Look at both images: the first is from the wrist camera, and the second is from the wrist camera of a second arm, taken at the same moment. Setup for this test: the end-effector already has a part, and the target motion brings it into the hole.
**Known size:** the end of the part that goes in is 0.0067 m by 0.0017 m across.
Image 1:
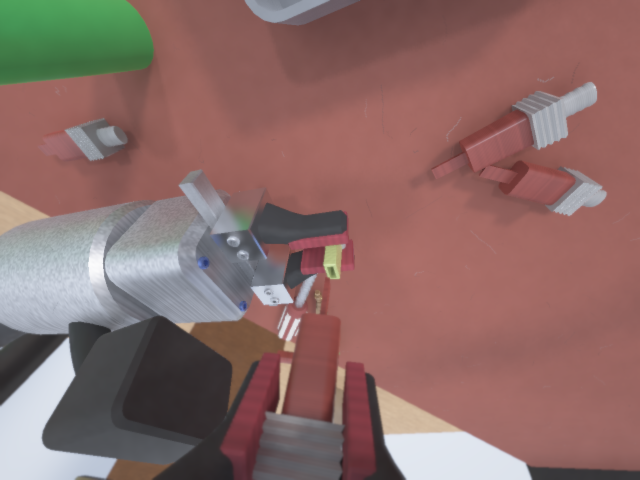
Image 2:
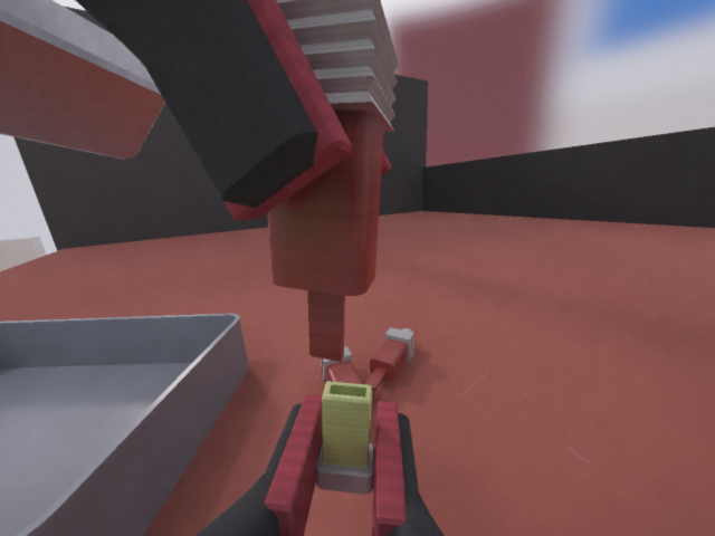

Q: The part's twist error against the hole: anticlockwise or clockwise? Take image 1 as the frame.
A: The twist error is clockwise.

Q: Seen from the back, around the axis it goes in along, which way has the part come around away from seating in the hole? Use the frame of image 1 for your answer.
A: Clockwise

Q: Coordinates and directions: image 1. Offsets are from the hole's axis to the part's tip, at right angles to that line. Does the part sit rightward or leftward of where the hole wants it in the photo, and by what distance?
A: Leftward, 1.1 mm

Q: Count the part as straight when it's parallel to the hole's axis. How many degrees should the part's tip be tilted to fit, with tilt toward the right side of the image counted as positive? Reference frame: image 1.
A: -2°

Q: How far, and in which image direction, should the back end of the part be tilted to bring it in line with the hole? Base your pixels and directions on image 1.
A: 2° to the right

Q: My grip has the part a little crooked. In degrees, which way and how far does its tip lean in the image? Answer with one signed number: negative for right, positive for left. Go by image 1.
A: -2°

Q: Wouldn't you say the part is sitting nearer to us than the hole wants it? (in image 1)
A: Yes

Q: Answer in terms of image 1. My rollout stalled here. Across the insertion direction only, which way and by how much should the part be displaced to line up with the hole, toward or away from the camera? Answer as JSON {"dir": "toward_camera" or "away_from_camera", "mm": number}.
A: {"dir": "away_from_camera", "mm": 4.3}
